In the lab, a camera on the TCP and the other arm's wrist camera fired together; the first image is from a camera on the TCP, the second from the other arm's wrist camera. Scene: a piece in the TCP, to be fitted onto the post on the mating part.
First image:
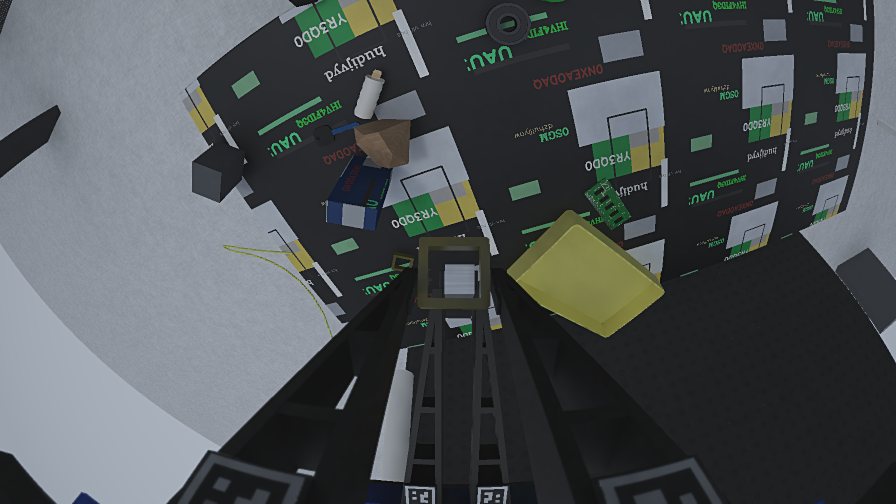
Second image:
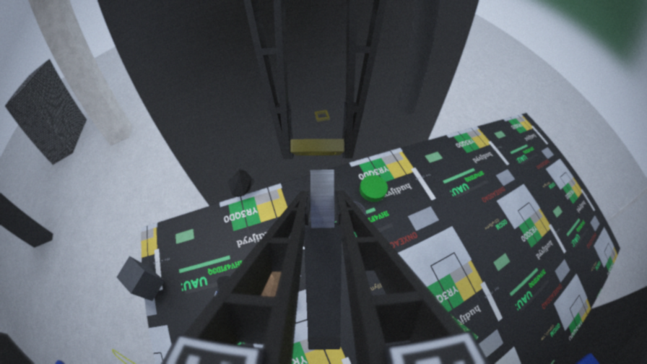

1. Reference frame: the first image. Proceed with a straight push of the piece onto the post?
Yes. It's lined up and straight, so guide it straight on.
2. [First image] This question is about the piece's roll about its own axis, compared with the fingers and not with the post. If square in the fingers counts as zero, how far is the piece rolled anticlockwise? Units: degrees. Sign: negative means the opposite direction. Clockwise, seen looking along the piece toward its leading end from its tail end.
0.0
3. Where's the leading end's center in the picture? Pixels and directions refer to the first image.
(454, 274)
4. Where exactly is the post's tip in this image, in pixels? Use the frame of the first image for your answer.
(459, 279)
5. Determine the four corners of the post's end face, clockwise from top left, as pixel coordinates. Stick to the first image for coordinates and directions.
(444, 264), (474, 264), (474, 294), (444, 293)
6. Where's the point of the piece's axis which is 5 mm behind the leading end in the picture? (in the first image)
(454, 272)
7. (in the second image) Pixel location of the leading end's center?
(317, 153)
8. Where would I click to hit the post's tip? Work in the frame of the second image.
(322, 170)
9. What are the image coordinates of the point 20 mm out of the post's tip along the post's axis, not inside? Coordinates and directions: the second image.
(321, 133)
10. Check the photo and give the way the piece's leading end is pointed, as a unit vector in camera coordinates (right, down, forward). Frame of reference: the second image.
[0.01, 1.00, 0.04]
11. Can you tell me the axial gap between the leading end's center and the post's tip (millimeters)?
8.8 mm
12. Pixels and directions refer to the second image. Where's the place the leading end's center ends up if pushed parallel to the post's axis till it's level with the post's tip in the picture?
(317, 170)
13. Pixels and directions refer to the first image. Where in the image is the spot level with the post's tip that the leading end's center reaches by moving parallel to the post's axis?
(454, 278)
